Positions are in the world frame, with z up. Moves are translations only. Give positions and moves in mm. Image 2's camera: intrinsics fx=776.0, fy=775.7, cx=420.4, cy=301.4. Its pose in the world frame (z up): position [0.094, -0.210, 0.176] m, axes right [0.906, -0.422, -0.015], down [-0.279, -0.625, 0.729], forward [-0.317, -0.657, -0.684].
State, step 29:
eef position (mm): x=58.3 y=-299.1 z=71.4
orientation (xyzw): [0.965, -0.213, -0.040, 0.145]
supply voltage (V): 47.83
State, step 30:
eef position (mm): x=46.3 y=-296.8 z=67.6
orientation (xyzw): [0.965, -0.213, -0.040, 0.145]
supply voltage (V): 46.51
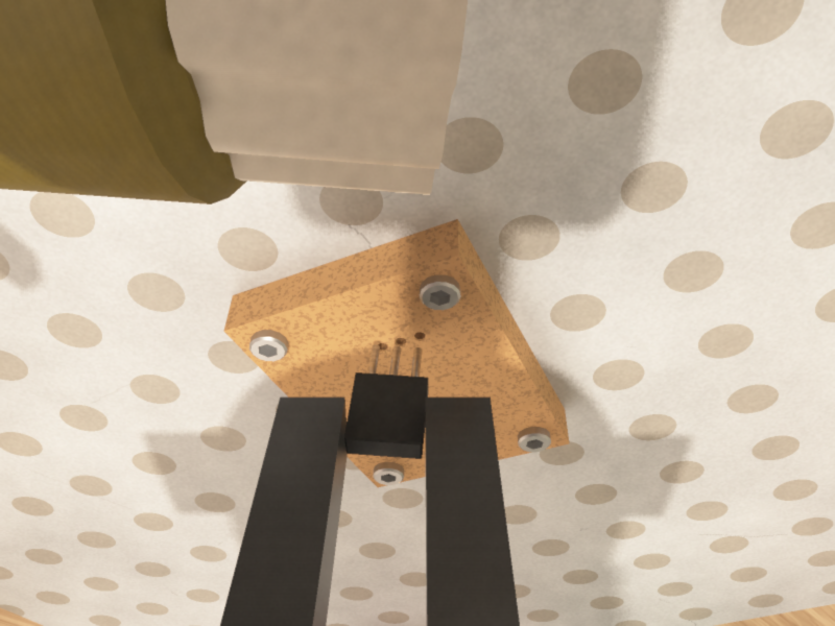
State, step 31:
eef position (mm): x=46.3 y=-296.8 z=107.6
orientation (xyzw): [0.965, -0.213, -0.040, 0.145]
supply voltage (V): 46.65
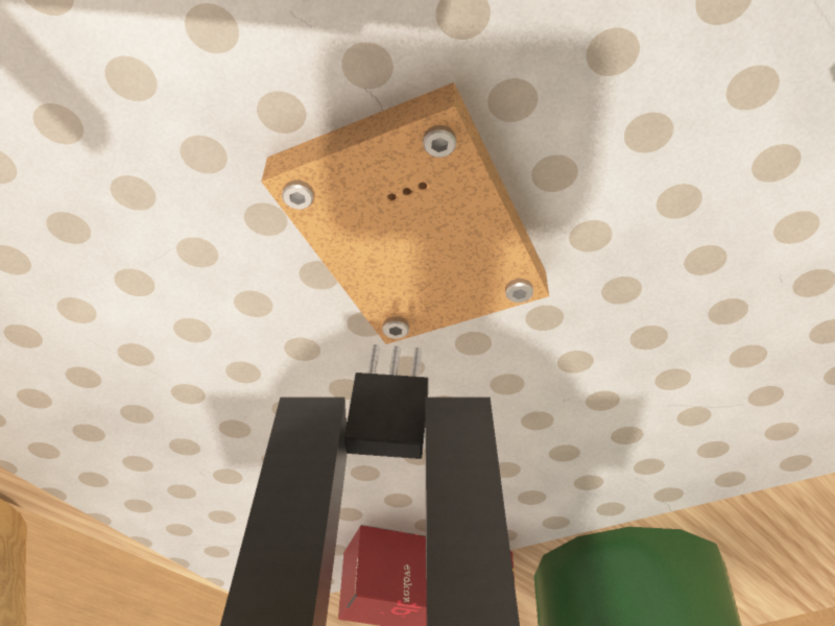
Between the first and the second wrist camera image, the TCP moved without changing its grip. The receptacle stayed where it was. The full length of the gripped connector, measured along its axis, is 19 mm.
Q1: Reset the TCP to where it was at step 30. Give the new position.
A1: x=46.3 y=-296.8 z=67.6
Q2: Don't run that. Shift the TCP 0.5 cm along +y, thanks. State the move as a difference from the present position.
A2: x=0.0 y=5.0 z=0.0
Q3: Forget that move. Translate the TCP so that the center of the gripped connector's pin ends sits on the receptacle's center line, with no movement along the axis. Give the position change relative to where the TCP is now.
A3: x=-0.1 y=-1.5 z=0.0
